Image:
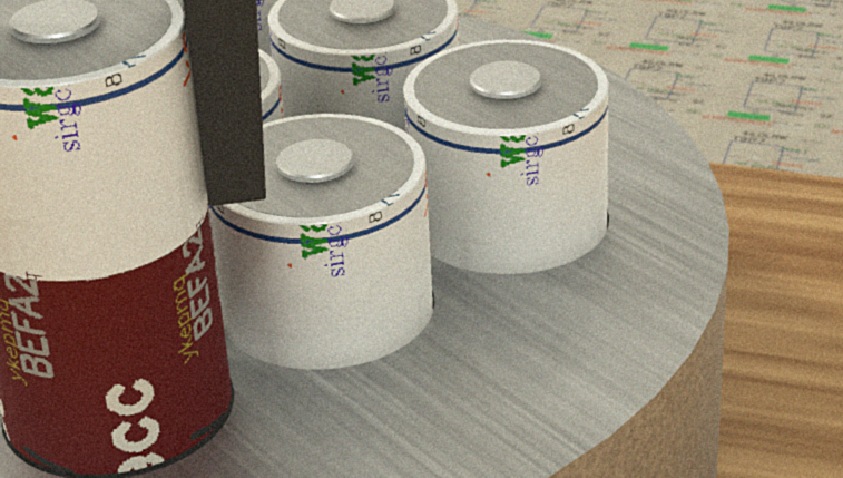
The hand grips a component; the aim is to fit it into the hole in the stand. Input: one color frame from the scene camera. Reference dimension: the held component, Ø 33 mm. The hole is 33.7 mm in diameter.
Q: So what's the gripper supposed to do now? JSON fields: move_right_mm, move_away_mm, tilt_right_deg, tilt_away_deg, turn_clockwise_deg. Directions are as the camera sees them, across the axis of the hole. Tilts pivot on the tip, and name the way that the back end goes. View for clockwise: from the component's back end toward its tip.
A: {"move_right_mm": 0.0, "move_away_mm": -0.2, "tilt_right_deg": 0, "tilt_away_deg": 0, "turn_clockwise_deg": 0}

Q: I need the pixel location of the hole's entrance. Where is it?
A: [118, 405]

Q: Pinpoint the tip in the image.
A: [118, 403]

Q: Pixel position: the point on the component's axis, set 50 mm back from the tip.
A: [68, 101]

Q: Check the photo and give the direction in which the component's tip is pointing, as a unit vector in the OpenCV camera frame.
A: [0.03, 0.85, 0.52]

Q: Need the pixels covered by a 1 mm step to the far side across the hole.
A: 4.1

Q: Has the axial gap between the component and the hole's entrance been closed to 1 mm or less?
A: yes

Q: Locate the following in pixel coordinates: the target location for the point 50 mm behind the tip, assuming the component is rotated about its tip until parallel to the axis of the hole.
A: [69, 100]

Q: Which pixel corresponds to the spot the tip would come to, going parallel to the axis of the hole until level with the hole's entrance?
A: [118, 404]

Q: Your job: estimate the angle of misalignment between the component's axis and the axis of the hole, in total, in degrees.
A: 0°
